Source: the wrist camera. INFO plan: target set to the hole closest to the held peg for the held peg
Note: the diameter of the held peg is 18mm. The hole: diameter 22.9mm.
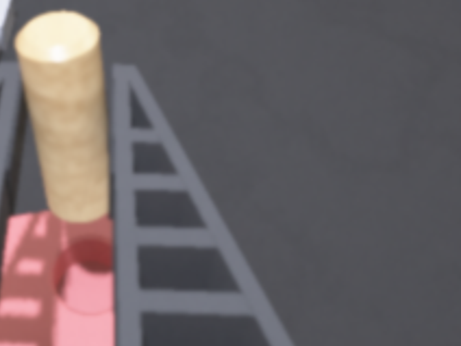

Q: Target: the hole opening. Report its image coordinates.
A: (90, 272)

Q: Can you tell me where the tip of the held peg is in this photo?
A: (82, 199)

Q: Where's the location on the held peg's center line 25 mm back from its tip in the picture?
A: (71, 127)

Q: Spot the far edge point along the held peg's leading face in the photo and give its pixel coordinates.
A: (82, 179)

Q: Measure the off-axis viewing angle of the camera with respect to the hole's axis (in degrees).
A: 26

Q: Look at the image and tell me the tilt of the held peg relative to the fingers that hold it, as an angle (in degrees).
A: 97

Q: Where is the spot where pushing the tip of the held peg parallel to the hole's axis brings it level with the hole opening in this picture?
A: (84, 266)

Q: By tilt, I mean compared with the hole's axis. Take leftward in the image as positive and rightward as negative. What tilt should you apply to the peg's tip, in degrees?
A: 5°

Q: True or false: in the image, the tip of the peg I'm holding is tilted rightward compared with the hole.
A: True

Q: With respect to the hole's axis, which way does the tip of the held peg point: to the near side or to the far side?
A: Near side

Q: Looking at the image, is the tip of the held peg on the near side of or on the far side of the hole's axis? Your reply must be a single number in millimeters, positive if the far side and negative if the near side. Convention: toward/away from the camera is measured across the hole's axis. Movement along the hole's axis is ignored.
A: 1.9
